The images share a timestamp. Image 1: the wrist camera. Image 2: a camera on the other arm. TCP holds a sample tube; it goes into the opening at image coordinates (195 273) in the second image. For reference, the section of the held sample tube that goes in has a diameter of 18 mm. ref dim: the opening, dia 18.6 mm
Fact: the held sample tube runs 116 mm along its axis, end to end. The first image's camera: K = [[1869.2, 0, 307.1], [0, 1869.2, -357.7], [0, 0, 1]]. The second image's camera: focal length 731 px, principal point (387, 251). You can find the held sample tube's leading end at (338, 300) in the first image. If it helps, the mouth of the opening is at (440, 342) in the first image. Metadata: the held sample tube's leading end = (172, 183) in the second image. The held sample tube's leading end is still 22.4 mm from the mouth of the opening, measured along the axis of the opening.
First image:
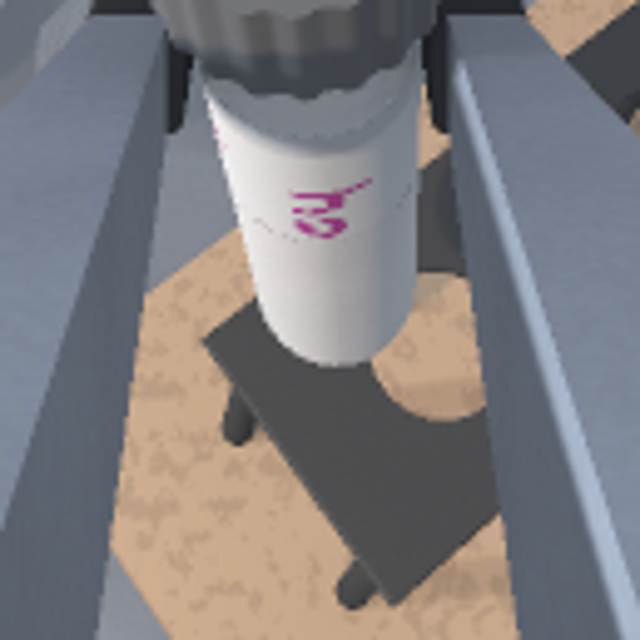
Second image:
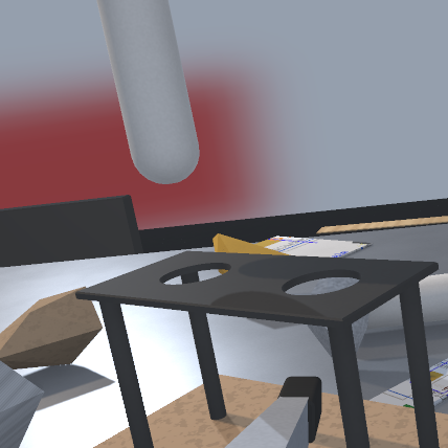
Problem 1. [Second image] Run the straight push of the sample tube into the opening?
Not yet. Swing the sample tube's tail end 8° toward the camera, pivoting on its bottom. Move the sample tube 1.2 mm right and 15.4 mm toward the camera. Then push it straight in.
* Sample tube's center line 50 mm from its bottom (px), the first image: (323, 168)
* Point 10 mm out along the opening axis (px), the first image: (452, 323)
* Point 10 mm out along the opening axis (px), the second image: (188, 236)
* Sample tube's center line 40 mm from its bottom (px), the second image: (140, 35)
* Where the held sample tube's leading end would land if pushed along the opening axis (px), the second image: (188, 261)
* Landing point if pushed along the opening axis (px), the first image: (320, 345)
